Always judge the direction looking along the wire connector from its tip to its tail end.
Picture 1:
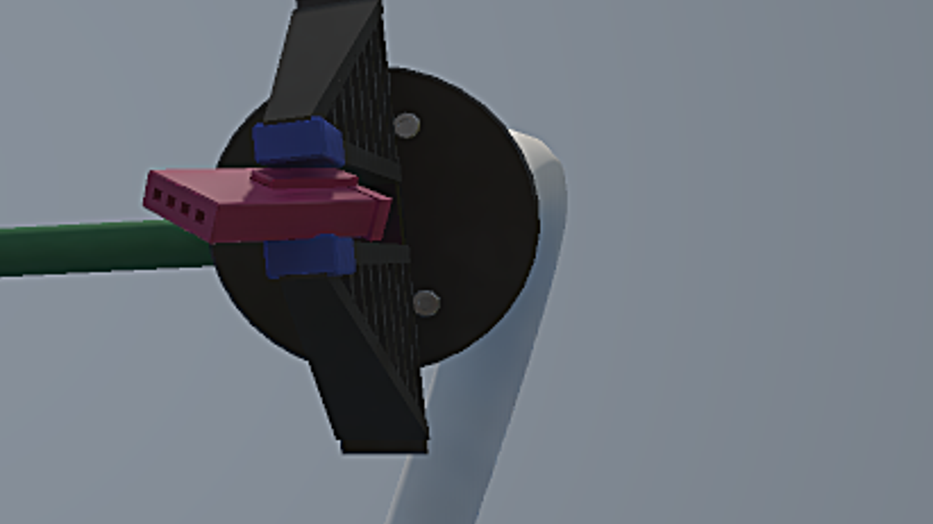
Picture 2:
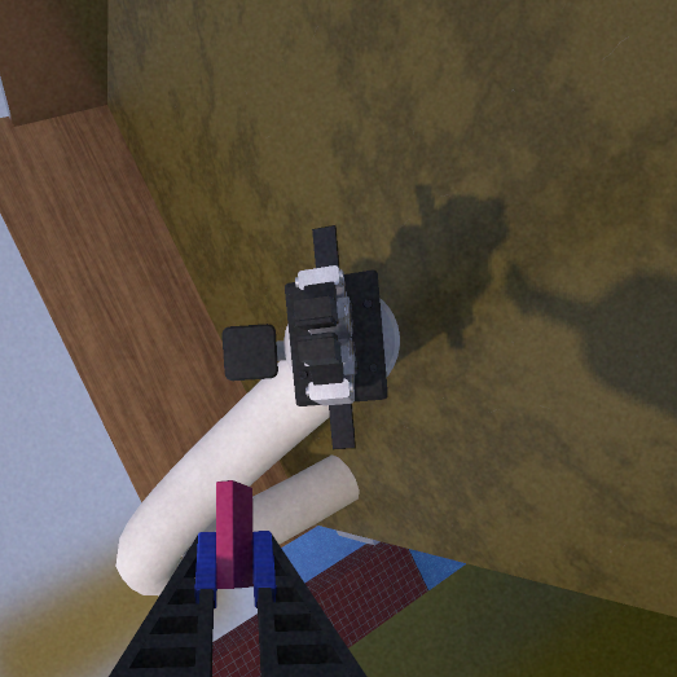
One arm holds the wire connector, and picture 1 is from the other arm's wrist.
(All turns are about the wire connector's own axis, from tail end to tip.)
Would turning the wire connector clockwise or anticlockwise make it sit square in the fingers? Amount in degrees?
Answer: 25° anticlockwise
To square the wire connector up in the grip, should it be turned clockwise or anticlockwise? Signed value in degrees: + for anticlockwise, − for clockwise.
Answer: +25
